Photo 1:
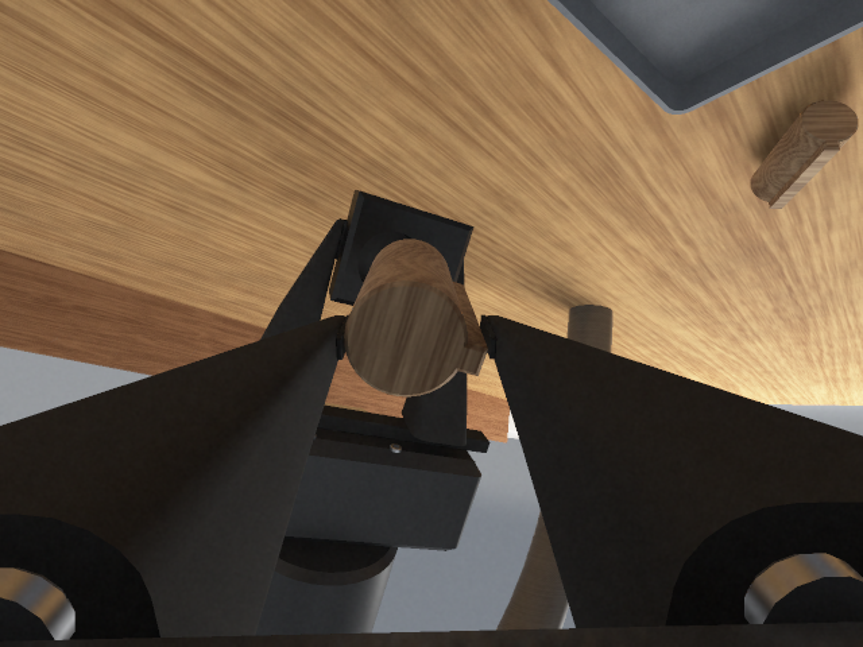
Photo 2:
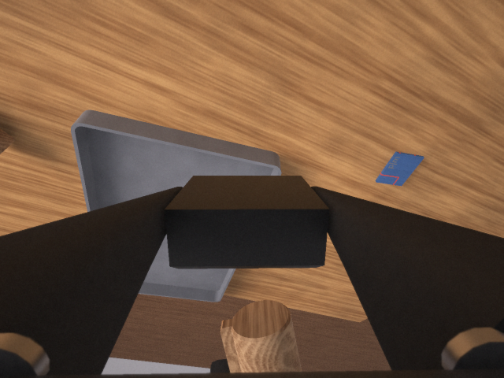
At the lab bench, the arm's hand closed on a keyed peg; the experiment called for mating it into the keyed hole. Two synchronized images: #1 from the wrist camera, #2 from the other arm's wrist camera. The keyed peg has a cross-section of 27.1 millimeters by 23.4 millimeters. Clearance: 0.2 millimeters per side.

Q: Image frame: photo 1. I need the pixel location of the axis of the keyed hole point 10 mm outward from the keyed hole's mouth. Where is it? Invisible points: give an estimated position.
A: [396, 269]
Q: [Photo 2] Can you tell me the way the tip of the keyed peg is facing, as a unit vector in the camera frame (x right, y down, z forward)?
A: [-0.20, -0.96, -0.18]
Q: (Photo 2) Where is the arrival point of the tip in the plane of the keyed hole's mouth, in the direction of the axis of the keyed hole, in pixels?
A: [261, 241]
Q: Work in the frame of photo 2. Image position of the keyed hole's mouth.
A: [260, 242]
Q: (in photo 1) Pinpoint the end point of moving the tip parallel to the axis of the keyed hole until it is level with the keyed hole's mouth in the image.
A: [391, 261]
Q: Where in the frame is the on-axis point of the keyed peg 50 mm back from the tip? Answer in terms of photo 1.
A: [406, 337]
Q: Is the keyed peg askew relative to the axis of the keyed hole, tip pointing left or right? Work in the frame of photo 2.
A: left
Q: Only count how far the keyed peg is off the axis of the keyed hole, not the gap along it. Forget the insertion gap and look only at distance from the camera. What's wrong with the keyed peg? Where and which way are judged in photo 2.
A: Too far from the camera.
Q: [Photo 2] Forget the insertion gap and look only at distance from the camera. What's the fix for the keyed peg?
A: Move it toward the camera.
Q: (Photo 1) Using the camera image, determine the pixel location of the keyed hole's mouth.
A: [391, 265]
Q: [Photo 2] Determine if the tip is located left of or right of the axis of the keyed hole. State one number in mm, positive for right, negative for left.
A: 0.1
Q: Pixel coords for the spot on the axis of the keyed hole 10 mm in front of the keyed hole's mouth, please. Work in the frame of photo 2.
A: [260, 268]
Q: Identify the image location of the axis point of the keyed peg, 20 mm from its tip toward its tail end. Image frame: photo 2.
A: [269, 362]
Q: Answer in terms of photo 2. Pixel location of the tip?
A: [260, 317]
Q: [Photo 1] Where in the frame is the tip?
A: [409, 278]
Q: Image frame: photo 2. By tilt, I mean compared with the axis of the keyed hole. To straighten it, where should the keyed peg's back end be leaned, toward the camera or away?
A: It should be leaned away from the camera.
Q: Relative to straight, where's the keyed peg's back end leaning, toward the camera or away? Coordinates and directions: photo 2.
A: It's leaning toward the camera.
